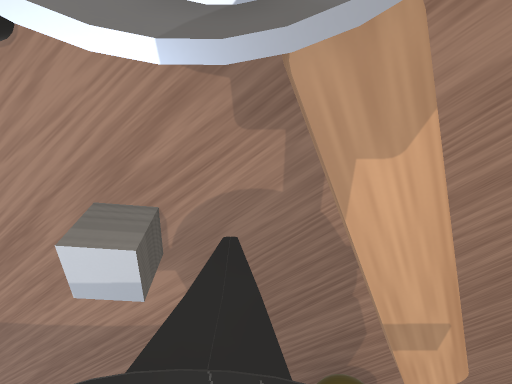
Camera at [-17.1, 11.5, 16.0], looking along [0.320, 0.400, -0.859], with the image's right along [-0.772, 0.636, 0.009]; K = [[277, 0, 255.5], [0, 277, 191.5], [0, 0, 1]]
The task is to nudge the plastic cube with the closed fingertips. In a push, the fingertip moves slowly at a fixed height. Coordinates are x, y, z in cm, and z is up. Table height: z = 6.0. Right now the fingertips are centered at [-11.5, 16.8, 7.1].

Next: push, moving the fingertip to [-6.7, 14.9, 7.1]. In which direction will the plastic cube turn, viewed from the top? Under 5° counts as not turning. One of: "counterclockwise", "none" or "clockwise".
clockwise

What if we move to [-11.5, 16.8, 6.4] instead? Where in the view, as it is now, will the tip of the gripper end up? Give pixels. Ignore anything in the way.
[231, 228]

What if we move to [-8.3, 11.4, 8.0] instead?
[57, 209]
